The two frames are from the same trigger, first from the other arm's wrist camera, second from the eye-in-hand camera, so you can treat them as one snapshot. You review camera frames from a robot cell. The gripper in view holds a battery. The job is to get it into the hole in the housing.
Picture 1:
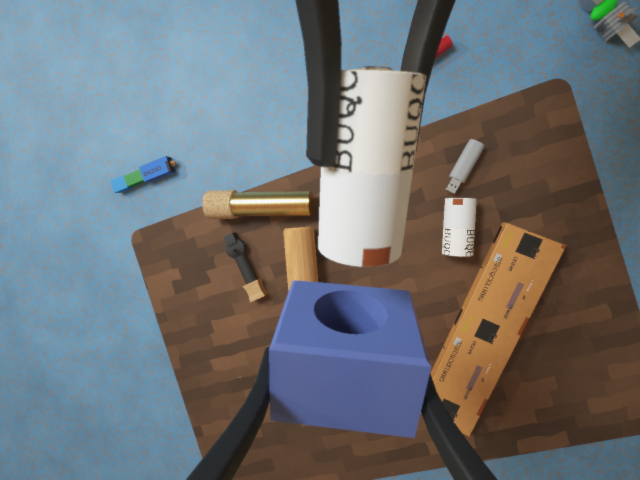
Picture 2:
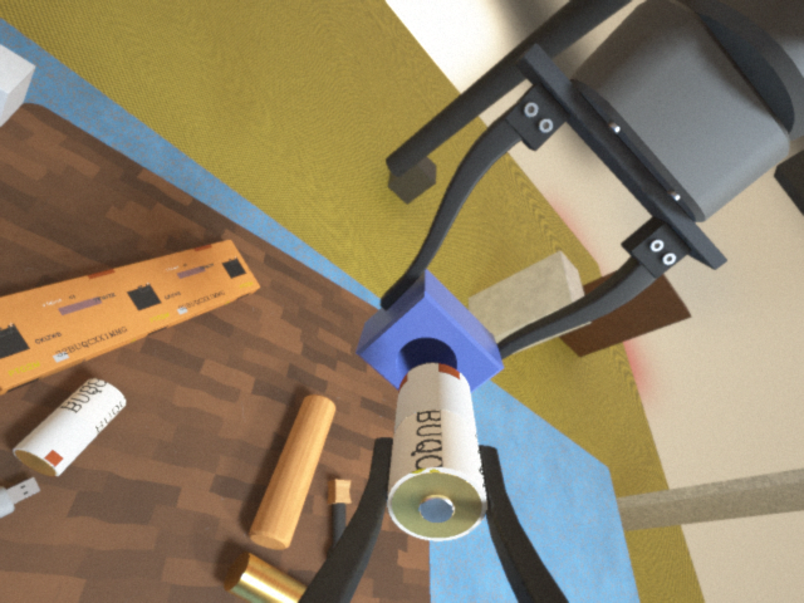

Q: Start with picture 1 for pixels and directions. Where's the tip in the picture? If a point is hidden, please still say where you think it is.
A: (359, 248)
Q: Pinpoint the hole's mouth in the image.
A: (350, 310)
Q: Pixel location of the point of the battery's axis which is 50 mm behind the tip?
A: (374, 73)
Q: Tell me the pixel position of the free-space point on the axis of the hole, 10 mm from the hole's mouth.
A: (352, 286)
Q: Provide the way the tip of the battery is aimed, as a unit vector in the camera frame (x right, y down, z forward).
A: [-0.03, 0.92, 0.39]
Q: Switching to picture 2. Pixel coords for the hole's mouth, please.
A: (426, 364)
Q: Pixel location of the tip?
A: (433, 393)
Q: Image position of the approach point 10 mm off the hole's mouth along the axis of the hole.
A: (426, 377)
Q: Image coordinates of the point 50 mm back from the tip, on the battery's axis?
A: (436, 506)
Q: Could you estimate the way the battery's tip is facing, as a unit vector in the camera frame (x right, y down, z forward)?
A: [0.05, -0.39, 0.92]
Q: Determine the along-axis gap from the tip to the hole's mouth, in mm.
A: 27 mm
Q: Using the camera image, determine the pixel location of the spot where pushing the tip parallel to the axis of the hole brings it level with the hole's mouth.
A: (433, 357)
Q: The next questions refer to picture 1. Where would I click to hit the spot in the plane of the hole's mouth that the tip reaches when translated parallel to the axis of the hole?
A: (352, 318)
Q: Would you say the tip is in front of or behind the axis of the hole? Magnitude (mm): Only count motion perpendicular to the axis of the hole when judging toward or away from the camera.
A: In front, 5 mm
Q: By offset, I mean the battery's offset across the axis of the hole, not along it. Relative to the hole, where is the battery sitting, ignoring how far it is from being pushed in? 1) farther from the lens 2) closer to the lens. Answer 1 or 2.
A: 2
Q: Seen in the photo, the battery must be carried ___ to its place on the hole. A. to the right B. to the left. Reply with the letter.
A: B
